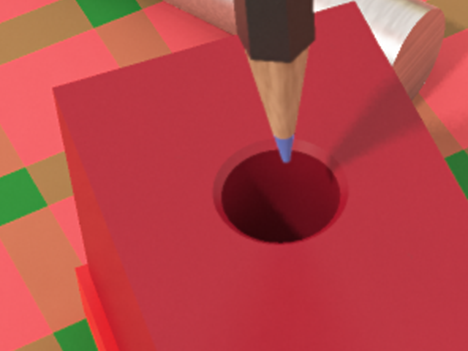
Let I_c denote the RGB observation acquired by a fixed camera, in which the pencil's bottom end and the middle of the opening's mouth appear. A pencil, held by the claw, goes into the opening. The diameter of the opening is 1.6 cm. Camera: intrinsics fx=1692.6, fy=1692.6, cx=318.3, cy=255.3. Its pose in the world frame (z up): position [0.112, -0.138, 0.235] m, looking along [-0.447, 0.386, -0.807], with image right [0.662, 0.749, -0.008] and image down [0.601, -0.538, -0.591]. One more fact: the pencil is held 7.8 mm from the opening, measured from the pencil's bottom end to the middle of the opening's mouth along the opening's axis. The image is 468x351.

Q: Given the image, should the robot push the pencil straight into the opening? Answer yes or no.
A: Yes. It's lined up and straight, so push it straight in.
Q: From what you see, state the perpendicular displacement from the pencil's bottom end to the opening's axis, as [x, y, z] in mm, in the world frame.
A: [-1.4, 0.0, 0.0]
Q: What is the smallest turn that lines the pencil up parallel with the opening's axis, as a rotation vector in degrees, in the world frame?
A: [-1, 2, 0]
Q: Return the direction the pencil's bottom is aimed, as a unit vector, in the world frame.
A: [0.03, 0.01, -1.00]
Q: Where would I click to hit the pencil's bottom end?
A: (286, 159)
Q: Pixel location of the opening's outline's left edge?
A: (220, 192)
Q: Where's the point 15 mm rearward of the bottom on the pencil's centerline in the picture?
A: (279, 79)
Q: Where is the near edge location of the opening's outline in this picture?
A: (282, 238)
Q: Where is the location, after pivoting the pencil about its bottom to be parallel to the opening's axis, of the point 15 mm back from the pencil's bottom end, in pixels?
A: (283, 81)
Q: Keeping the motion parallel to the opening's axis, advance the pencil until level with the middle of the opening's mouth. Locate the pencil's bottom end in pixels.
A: (287, 196)
